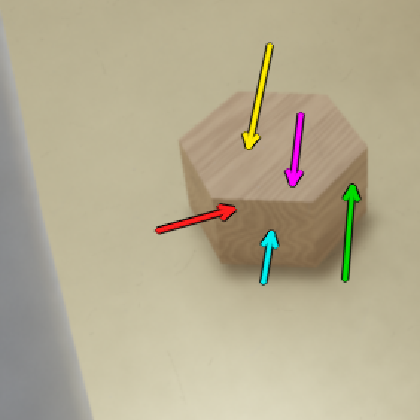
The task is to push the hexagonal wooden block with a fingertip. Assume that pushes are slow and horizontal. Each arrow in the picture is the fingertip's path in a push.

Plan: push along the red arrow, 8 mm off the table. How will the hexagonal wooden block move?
It slides along with almost no turn.
